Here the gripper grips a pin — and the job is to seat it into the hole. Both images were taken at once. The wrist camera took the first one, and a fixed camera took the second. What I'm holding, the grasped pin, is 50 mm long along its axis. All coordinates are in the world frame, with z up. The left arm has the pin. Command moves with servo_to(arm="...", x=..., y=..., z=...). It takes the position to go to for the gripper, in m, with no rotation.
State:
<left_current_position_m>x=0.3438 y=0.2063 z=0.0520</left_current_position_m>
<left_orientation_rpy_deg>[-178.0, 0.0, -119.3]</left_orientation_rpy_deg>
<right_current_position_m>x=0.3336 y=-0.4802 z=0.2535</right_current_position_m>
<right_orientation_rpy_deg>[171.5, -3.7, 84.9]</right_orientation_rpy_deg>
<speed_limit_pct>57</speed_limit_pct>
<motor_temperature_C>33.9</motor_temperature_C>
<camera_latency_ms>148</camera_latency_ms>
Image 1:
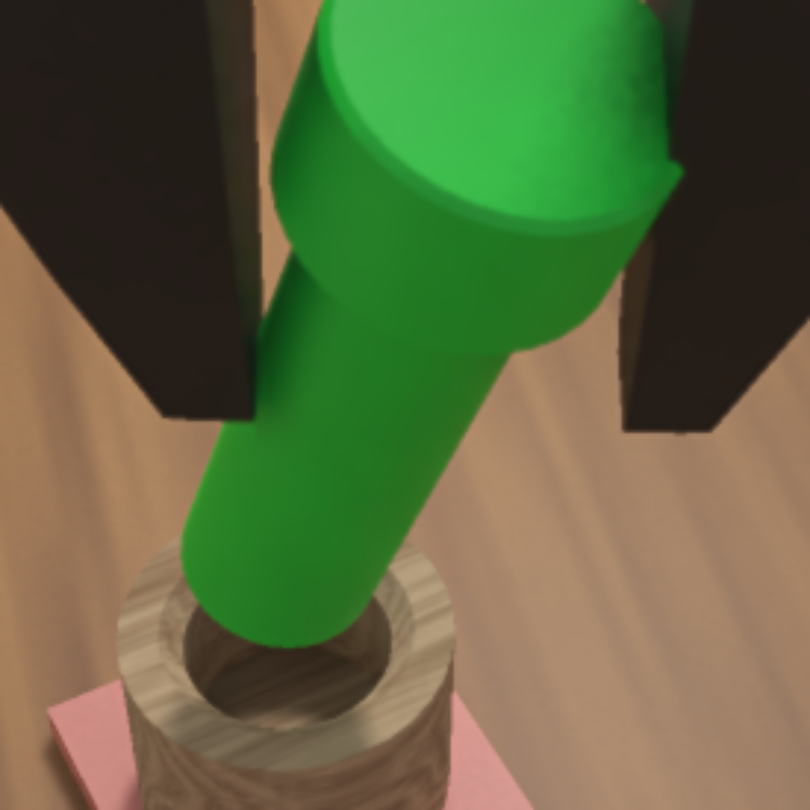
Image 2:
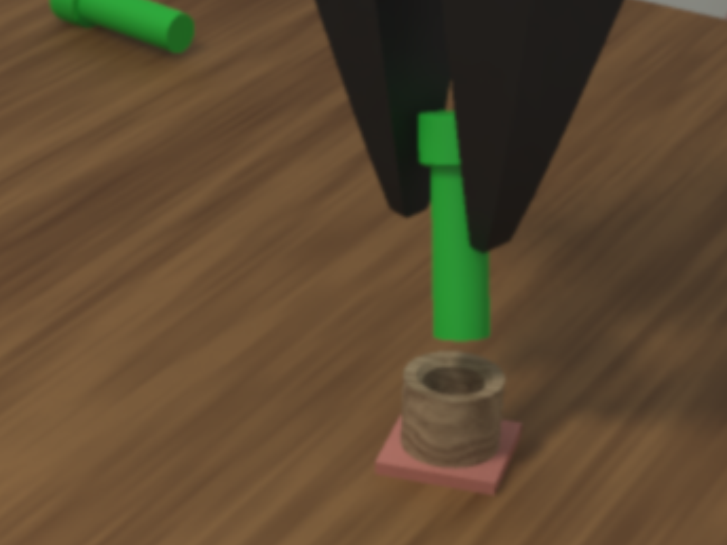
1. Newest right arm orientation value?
[171.5, -3.7, 84.9]
